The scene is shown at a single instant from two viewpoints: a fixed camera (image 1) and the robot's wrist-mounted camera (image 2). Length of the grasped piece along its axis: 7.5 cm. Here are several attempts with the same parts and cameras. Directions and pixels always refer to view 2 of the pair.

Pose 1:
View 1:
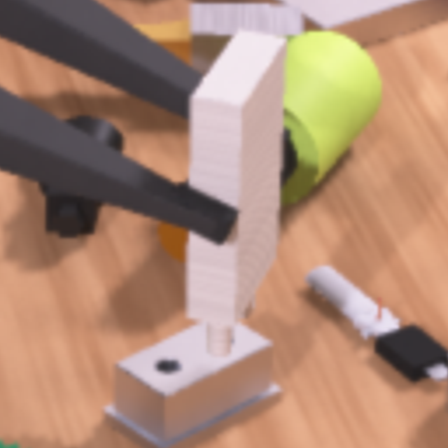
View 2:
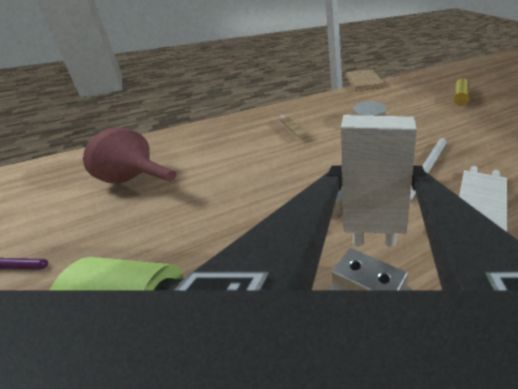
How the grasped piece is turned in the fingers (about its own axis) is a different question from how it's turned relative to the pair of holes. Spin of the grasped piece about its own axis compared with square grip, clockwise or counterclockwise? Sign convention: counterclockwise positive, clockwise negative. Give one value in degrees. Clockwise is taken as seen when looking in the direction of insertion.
0
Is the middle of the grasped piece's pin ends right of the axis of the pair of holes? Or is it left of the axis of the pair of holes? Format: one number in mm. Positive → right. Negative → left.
2.8
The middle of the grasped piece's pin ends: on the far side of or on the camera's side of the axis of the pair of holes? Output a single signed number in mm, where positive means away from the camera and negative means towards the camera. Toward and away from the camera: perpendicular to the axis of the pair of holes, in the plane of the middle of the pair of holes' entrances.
10.0
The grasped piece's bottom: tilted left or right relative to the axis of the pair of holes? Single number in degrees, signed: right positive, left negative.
-2
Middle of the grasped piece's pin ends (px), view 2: x=374, y=243

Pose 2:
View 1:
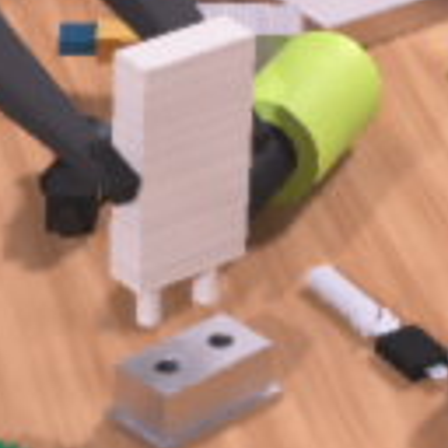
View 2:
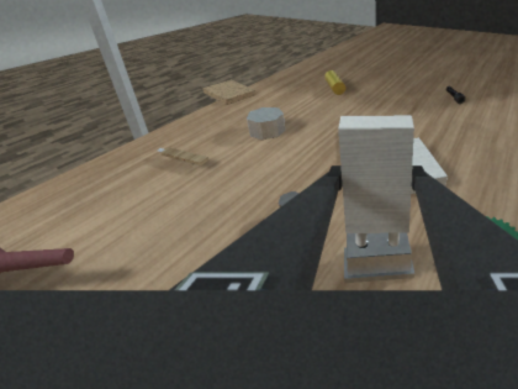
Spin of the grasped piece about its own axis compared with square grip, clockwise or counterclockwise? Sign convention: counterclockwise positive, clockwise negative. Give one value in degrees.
0
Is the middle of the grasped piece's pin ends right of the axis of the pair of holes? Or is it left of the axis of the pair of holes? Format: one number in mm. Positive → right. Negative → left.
-0.3
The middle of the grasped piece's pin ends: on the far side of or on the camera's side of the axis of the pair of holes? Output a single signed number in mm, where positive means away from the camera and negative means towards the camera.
-8.1
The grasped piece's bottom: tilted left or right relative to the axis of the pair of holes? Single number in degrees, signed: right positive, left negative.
1
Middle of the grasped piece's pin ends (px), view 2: x=377, y=243
